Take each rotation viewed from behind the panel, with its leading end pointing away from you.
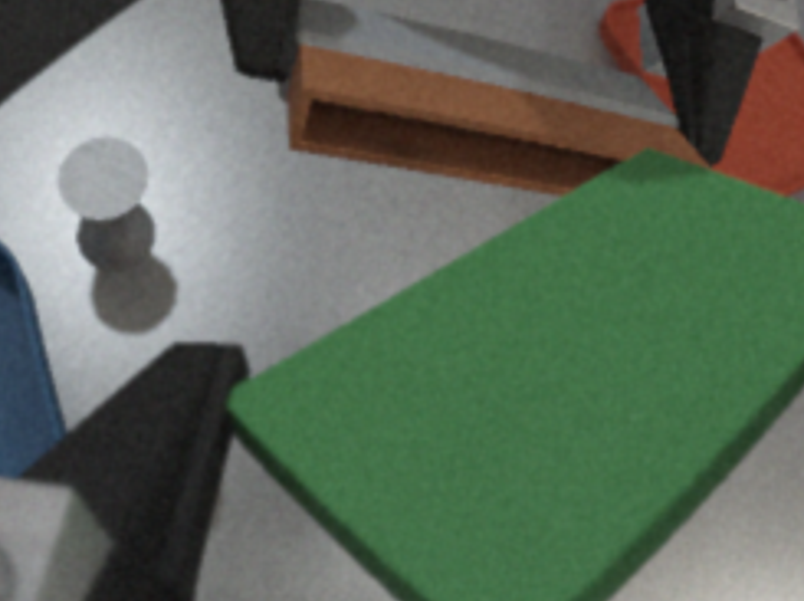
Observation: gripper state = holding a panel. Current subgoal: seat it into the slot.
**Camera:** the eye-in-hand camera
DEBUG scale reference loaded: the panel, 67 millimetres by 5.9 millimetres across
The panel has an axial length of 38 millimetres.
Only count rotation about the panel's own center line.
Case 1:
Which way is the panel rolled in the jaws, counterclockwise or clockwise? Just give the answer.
counterclockwise
